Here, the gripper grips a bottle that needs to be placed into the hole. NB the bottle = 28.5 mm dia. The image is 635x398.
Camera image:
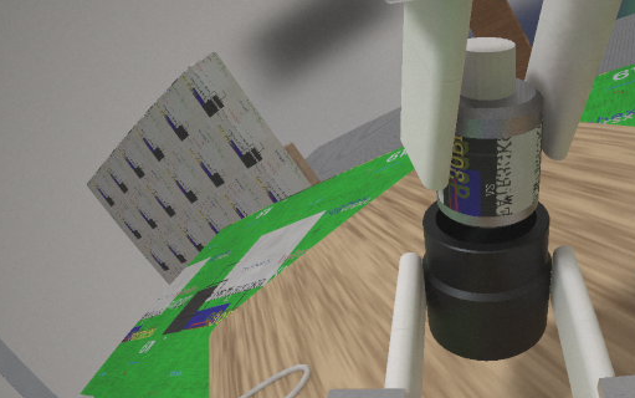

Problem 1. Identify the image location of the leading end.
(487, 203)
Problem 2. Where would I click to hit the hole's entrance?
(486, 215)
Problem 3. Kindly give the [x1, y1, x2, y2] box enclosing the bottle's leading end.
[444, 181, 530, 228]
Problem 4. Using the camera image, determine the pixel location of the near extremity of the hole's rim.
(486, 244)
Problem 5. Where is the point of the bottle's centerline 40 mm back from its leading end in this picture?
(486, 67)
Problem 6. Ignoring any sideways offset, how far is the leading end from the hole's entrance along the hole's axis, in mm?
5.2 mm
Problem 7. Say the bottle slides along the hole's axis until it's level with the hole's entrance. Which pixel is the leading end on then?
(488, 218)
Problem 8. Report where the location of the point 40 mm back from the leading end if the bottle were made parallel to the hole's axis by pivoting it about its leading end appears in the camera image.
(483, 64)
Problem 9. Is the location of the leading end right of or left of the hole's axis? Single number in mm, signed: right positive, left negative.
0.5
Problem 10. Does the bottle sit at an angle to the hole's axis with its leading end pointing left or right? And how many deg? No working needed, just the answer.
Left, 1.0°
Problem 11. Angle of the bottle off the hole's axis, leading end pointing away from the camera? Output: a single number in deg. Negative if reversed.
3.9
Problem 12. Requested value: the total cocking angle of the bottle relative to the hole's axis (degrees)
4.0°
